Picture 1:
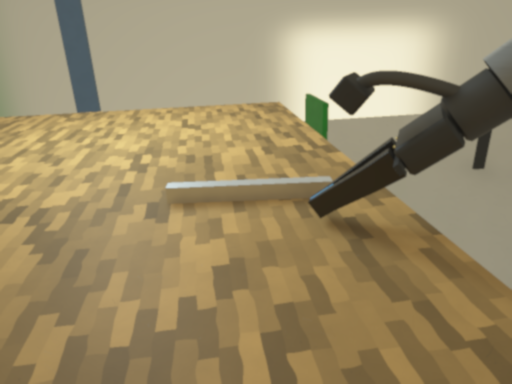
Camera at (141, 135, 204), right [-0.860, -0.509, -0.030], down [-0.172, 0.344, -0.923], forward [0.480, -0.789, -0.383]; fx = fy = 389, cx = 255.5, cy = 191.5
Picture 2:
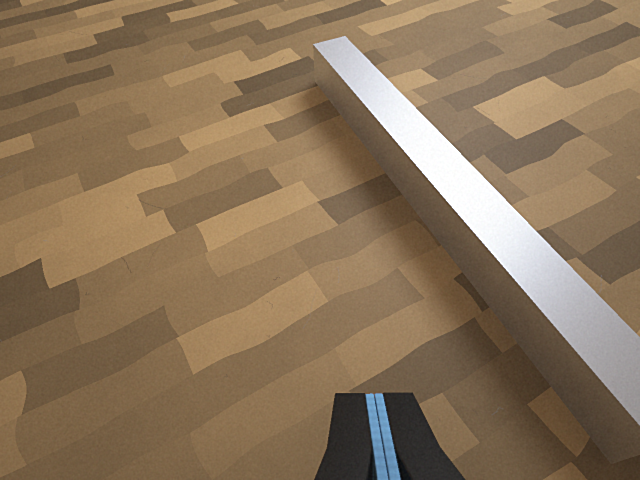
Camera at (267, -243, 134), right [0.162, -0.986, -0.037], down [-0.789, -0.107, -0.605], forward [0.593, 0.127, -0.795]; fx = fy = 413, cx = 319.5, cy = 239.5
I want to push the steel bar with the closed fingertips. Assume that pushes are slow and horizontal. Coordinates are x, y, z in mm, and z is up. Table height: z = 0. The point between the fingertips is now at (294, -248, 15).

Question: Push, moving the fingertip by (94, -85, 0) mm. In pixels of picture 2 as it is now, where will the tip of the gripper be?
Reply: (621, 204)

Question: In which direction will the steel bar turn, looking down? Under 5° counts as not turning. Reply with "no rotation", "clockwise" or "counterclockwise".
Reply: counterclockwise

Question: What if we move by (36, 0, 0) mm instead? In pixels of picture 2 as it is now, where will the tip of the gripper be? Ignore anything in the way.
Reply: (383, 312)
